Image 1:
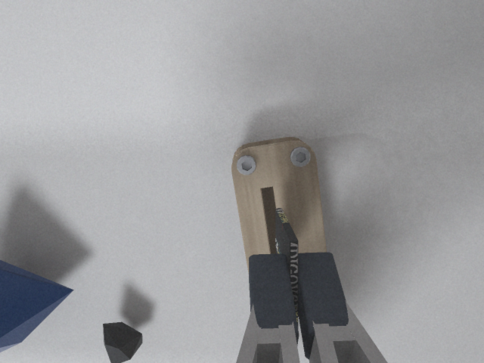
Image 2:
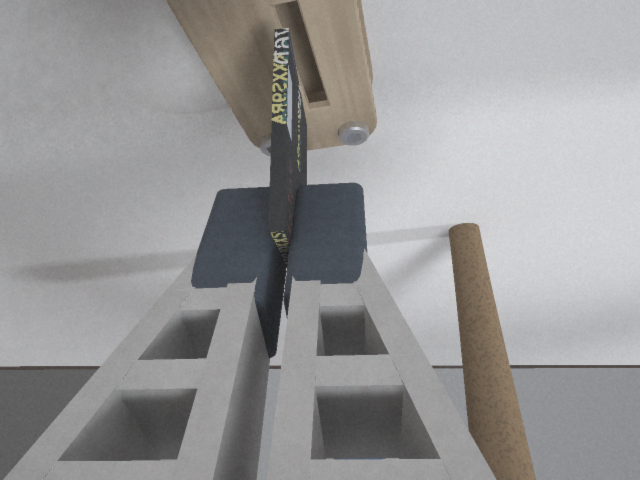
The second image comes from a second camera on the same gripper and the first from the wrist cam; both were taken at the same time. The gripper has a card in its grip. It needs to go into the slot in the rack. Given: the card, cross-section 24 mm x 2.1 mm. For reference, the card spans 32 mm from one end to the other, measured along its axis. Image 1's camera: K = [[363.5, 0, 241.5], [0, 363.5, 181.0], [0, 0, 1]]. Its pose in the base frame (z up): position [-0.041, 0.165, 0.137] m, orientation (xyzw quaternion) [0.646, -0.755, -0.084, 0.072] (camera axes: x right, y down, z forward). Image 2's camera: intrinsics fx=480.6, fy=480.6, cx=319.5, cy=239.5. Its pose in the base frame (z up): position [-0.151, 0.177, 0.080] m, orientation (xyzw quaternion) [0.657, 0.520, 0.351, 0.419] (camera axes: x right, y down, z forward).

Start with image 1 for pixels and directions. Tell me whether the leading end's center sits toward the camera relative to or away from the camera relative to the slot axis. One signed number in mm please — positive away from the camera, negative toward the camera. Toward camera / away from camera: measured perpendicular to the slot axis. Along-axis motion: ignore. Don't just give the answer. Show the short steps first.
Image 1: leading end at [278, 242], slot at [272, 223]
Image 2: leading end at [292, 82], slot at [304, 63]
Let g be the gap along the axis, d the offset away from image 1's camera, and s the offset to the right in image 1
s ≈ 0.5 mm
In image 1 it looks 6.9 mm out along the axis: 0.34 g + 0.94 d - 0.01 s = 6.9
In image 2 it looks 3.0 mm out along the axis: 0.72 g - 0.66 d + 0.22 s = 3.0
Solving: g = 8.1 mm, d = 4.4 mm
Answer: +4.4
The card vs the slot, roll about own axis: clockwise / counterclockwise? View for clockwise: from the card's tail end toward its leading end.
Clockwise
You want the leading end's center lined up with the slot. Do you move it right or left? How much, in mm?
Left, 0.5 mm
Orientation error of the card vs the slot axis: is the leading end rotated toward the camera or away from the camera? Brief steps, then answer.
If it were straight, the card would be seen about 23° from end-on
It's seen about 21° from end-on
Its tail end leans 23 - 21 = 2° toward the camera, so its leading end points away from the camera
Answer: Away
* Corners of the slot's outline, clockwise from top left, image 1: [261, 188], [273, 186], [283, 256], [271, 257]
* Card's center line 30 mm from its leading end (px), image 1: [292, 283]
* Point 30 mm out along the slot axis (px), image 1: [281, 259]
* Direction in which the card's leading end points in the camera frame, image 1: [-0.02, -0.18, 0.98]
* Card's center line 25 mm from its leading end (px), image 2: [291, 218]
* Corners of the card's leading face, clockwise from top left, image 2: [274, 28], [288, 27], [306, 123], [296, 124]
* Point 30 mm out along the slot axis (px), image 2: [306, 209]
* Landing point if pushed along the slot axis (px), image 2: [292, 46]
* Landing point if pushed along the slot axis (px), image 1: [276, 234]
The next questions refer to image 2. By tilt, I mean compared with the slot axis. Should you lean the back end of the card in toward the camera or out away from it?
toward
